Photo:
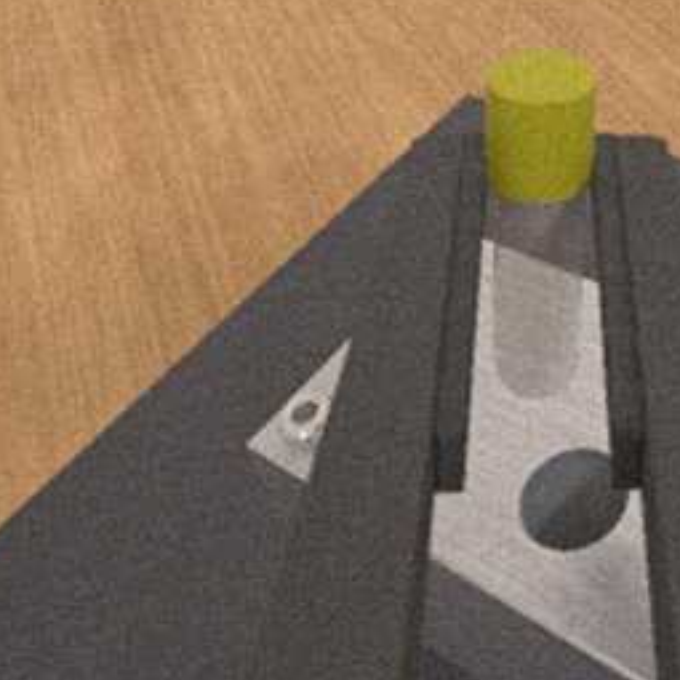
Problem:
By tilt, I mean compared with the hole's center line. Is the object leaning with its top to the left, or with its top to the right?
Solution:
Top to the right
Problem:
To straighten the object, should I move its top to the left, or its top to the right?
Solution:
Top to the left
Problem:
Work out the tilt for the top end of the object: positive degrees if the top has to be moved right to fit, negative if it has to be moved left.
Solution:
-15°
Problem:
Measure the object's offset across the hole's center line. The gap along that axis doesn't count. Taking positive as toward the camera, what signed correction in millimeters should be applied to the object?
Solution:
+2.1 mm
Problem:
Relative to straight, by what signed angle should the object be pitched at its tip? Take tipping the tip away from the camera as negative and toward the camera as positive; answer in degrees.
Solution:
-4°
